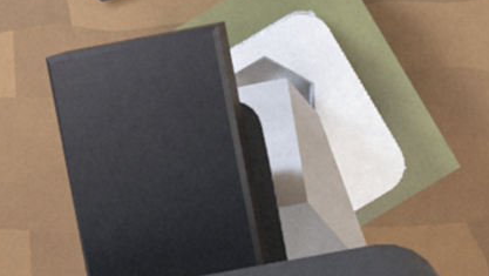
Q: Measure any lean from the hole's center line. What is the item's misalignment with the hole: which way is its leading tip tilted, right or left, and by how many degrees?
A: Left, 2 degrees

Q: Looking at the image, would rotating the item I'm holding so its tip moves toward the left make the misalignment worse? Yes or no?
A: Yes

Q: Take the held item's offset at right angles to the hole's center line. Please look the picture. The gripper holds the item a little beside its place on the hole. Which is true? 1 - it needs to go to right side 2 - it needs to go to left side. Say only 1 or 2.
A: 2

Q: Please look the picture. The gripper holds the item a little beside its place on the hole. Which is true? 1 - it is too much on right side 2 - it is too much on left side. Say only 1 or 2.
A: 1

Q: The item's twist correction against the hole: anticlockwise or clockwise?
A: The twist correction is anticlockwise.

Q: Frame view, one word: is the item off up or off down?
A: down

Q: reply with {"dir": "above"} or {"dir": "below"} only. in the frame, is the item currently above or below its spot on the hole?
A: {"dir": "below"}

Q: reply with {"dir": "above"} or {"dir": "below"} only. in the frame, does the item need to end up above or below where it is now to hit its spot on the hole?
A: {"dir": "above"}
